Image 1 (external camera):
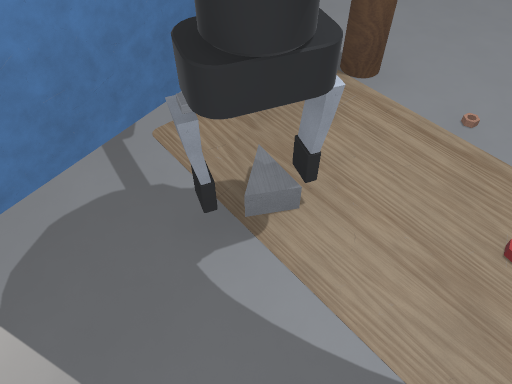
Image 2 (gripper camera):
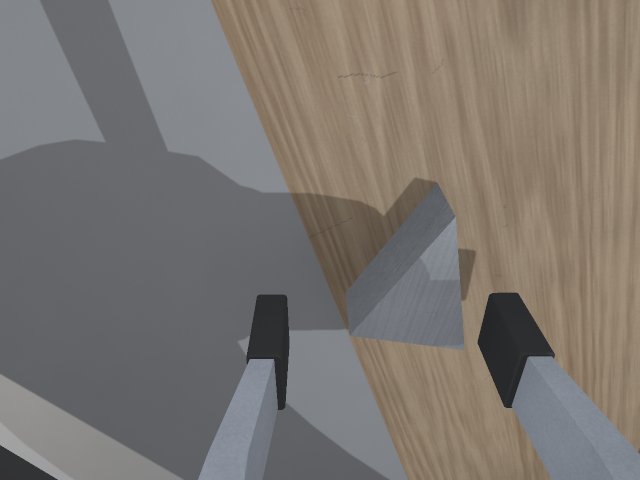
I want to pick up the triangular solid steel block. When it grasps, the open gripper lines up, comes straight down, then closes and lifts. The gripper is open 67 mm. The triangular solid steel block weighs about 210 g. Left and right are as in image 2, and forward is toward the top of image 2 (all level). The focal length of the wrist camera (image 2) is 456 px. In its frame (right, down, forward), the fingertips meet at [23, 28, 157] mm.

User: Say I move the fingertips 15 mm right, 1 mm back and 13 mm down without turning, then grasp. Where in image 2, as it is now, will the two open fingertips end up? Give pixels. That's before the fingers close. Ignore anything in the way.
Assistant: [331, 297] and [511, 296]

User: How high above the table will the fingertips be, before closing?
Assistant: 10 mm

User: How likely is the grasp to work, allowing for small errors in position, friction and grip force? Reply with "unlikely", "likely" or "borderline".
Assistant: likely

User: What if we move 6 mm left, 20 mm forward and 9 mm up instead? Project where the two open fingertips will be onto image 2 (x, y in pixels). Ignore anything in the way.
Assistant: [266, 291] and [485, 289]

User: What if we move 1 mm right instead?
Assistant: [291, 320] and [485, 319]

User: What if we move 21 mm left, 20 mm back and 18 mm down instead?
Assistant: [241, 328] and [407, 327]

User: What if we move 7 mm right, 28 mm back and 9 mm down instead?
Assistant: [310, 358] and [479, 357]
